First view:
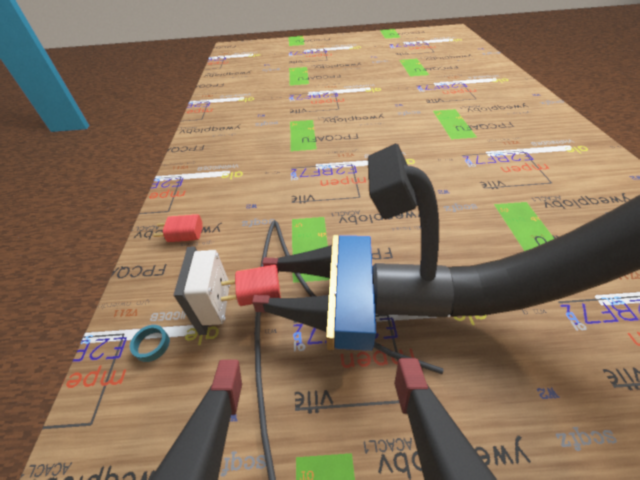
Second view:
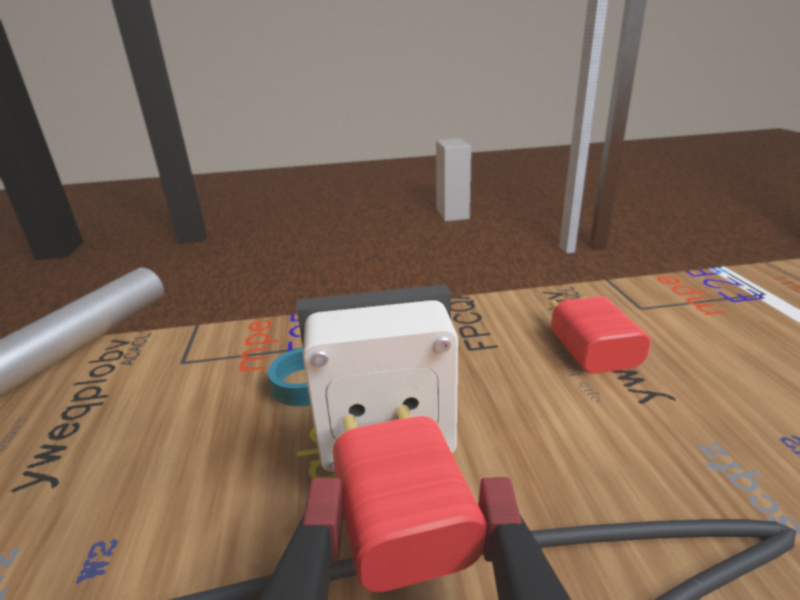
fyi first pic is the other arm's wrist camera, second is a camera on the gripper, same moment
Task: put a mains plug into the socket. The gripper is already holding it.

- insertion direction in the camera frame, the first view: [-1.00, 0.06, 0.01]
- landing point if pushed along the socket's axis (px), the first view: (219, 291)
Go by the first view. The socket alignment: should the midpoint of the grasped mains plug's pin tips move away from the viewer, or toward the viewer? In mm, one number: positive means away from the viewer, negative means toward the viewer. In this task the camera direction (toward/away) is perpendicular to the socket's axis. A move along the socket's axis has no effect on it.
0.9
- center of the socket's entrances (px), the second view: (384, 407)
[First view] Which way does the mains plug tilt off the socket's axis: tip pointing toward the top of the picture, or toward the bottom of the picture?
down
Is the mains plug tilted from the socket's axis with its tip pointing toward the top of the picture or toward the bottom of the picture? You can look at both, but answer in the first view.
down
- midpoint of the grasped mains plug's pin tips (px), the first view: (221, 291)
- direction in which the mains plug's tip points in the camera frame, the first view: [-0.98, 0.16, -0.08]
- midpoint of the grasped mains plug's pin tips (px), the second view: (375, 413)
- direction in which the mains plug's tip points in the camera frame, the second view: [-0.26, -0.45, 0.85]
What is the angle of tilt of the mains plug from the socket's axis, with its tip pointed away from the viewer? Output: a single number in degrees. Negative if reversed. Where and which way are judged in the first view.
-4
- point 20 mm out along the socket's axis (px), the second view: (390, 448)
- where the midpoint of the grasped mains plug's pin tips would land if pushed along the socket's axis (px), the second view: (375, 410)
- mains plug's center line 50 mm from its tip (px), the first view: (272, 282)
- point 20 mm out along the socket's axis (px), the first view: (240, 287)
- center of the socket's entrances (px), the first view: (219, 288)
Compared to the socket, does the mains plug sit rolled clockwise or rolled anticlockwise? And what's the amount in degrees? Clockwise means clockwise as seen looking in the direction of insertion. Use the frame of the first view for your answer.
clockwise, 3 degrees
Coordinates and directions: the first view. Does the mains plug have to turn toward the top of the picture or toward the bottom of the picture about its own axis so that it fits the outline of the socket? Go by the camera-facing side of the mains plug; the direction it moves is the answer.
down
